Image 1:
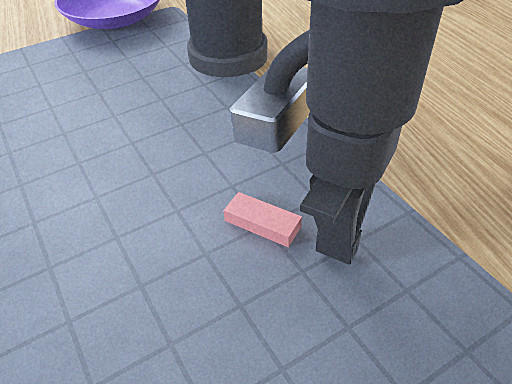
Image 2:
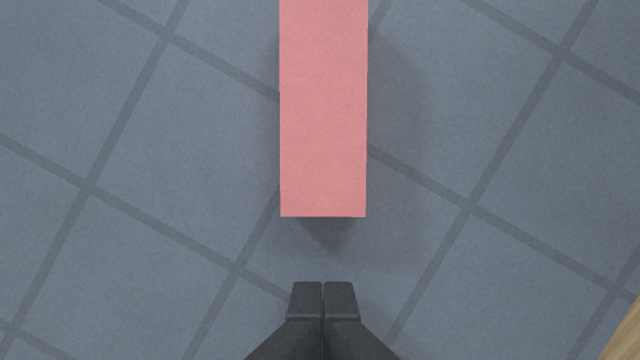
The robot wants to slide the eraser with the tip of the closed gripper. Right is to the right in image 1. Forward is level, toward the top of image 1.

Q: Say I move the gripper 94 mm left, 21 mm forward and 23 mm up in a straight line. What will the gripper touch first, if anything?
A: The eraser
